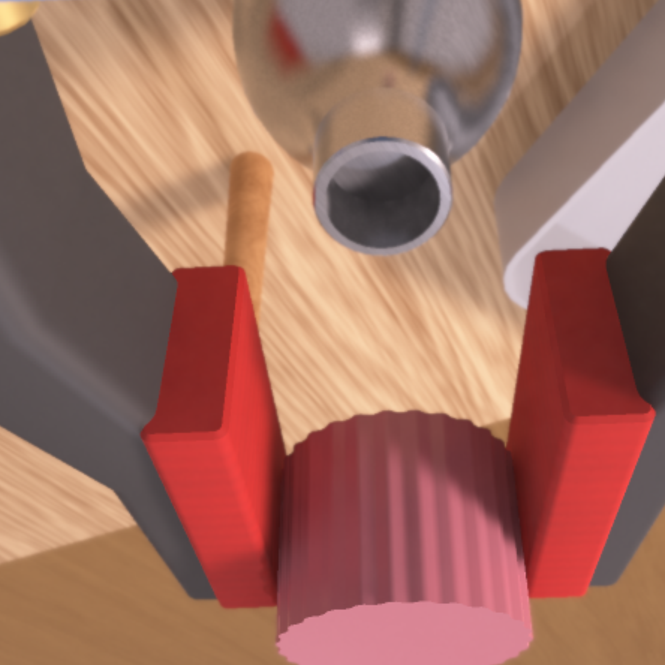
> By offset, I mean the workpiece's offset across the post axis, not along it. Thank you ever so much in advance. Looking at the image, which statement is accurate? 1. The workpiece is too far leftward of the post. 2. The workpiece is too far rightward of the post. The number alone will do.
2

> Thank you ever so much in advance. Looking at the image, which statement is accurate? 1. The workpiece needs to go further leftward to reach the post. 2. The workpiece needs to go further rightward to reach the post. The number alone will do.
1

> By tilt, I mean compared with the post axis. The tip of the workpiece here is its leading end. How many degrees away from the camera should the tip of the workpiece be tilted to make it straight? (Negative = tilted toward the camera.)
3°

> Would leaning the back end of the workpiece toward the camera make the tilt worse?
No

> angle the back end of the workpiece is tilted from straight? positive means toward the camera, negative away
-3°

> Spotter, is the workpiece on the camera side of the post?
Yes

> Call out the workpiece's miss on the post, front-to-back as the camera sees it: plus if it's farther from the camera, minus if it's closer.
-7.9 mm
